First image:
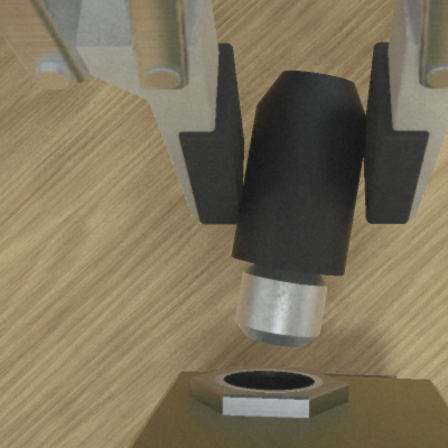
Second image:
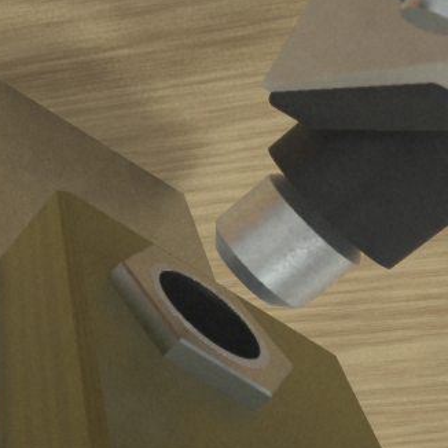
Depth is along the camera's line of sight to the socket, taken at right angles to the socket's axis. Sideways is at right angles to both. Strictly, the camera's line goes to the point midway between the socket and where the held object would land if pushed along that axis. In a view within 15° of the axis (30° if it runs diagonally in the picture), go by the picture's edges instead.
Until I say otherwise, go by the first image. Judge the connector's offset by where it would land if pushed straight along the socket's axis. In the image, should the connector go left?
Yes

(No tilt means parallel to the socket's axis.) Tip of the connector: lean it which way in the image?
Right

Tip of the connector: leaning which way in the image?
Left

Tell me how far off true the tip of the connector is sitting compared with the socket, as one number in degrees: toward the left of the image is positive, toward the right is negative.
8°

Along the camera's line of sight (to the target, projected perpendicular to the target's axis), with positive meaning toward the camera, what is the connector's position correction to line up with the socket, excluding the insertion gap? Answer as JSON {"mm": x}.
{"mm": 2.1}

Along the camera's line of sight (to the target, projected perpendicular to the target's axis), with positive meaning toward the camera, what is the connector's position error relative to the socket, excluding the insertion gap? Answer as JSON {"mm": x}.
{"mm": -2.1}
